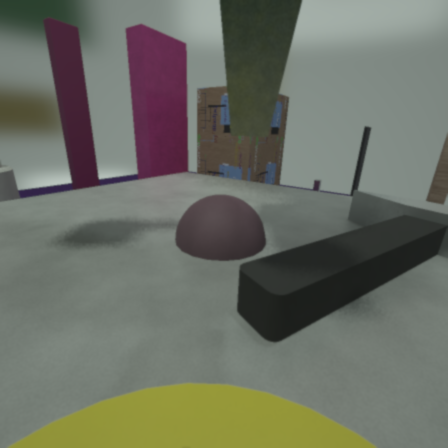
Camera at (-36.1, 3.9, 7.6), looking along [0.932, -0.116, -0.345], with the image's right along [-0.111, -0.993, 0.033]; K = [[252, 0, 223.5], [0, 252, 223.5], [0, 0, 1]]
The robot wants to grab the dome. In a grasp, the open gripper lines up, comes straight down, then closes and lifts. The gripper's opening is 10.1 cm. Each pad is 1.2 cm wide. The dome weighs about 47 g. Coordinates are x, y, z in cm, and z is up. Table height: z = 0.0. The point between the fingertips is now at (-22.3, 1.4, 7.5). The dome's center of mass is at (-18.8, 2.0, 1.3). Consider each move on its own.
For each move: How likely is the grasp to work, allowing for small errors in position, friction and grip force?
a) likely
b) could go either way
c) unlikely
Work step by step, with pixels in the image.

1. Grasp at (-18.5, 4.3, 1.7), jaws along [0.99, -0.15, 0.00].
Open fingertips: (173, 246) and (198, 199)
Their height above the table: 1.7 cm
Way in: clear.
The fingers overlap it by 1.2 cm from their tips.
They meet a corner or a slope.
That's too steep for friction to hold.
Answer: c

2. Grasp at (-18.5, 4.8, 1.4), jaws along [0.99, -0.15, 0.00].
Open fingertips: (165, 251) and (193, 202)
Their height above the table: 1.4 cm
Way in: clear.
The fingers overlap it by 1.1 cm from their tips.
They meet a corner or a slope.
That's too steep for friction to hold.
Answer: c
